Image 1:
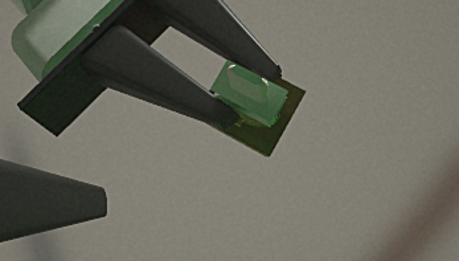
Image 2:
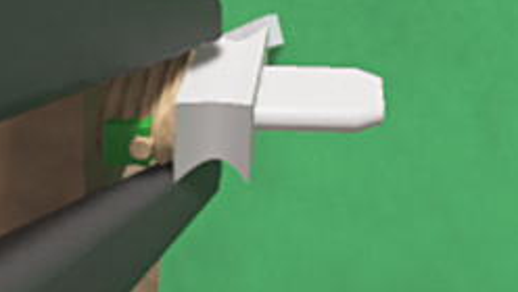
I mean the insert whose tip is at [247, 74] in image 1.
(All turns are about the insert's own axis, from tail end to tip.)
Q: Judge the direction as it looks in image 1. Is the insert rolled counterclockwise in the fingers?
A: yes
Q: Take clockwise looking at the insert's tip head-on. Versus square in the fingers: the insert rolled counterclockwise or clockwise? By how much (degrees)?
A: counterclockwise, 14 degrees
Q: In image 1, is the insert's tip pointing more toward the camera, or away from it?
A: toward
